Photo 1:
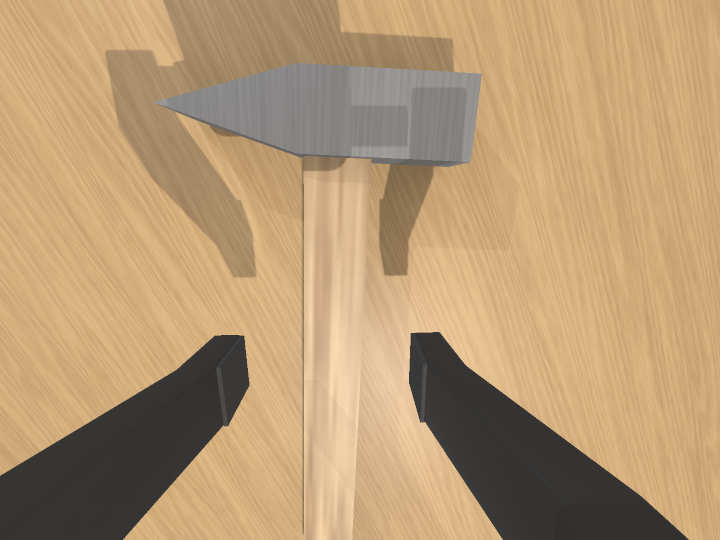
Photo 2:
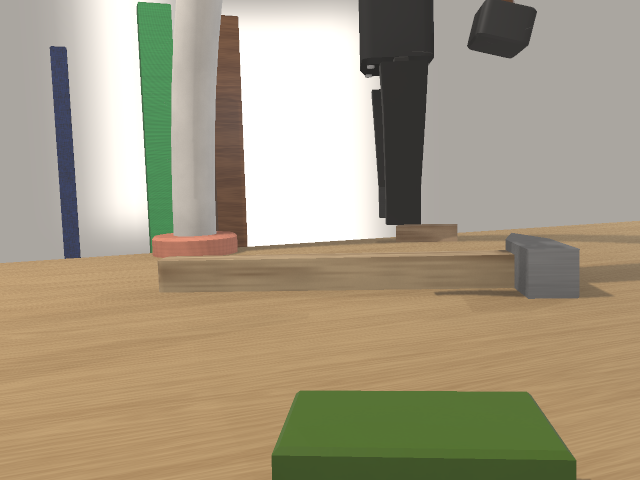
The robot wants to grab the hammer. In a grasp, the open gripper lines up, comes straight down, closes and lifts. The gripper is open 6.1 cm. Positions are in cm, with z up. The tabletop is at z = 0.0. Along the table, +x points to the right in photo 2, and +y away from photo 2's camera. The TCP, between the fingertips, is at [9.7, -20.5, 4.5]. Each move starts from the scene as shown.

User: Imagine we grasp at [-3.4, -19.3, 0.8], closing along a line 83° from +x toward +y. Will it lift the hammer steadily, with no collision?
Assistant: No.

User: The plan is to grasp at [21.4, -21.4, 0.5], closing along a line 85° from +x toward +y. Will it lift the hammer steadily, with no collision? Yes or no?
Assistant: No

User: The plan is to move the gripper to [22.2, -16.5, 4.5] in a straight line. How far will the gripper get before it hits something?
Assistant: All the way
